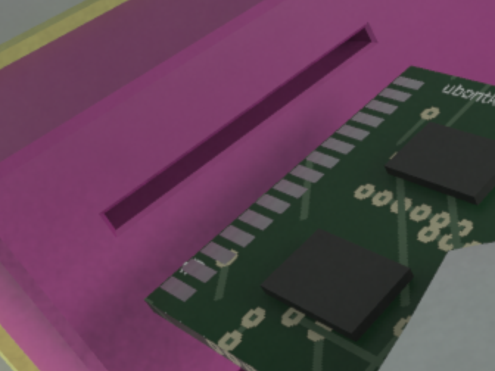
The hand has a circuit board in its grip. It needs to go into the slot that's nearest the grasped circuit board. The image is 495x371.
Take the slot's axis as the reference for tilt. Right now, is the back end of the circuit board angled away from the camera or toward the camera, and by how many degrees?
Away from the camera, 6 degrees

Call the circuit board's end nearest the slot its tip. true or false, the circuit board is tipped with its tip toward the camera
true

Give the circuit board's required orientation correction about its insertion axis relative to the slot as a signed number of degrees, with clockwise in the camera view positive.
3°

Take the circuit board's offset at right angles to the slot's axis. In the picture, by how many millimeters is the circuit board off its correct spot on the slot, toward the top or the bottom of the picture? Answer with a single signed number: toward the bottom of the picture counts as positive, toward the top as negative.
+4.6 mm

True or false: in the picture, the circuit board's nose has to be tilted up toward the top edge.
False

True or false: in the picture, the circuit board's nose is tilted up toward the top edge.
True

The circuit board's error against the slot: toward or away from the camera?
Toward

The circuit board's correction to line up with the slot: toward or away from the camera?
Away
